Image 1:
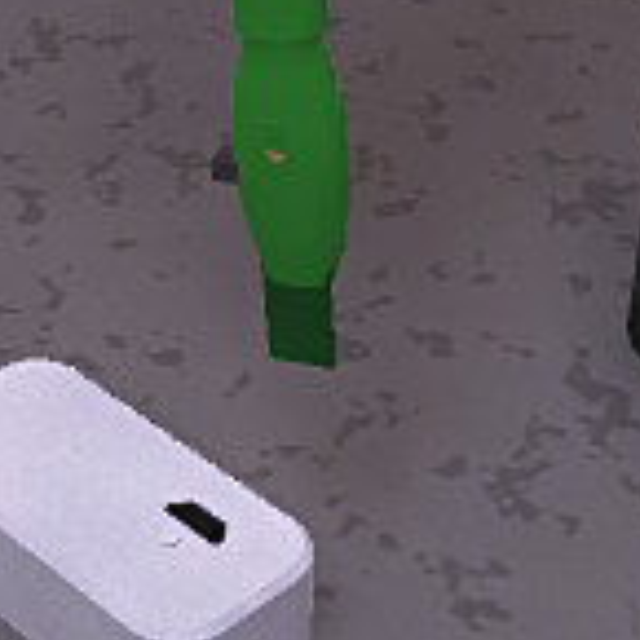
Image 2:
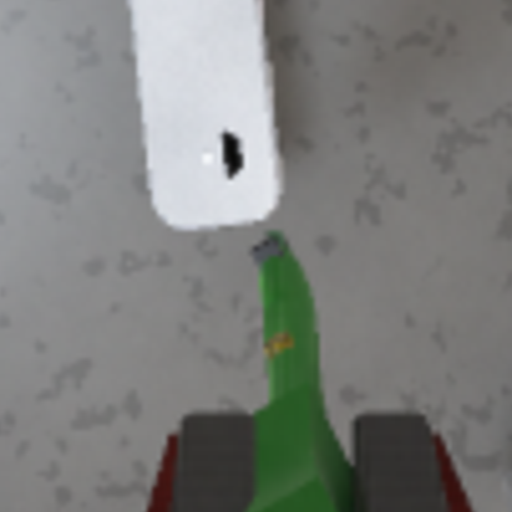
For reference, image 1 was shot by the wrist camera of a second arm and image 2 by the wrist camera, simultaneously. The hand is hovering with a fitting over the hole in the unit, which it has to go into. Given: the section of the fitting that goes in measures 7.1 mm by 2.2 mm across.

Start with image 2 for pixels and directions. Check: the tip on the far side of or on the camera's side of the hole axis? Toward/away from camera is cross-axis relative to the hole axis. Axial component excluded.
far side
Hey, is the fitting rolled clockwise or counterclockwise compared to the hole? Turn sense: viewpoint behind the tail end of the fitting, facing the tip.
counterclockwise
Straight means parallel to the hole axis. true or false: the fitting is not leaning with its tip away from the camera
false
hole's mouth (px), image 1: (199, 520)
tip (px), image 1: (306, 358)
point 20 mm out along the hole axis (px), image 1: (196, 372)
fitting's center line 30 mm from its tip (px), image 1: (285, 79)
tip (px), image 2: (283, 247)
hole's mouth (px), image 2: (232, 154)
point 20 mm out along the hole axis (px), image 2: (229, 200)
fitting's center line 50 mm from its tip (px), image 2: (294, 381)
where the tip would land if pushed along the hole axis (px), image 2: (280, 192)
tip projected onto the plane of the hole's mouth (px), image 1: (303, 520)
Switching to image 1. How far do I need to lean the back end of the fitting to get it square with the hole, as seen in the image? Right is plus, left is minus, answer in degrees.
4°
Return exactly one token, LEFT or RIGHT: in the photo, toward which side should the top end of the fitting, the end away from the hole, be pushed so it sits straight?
RIGHT
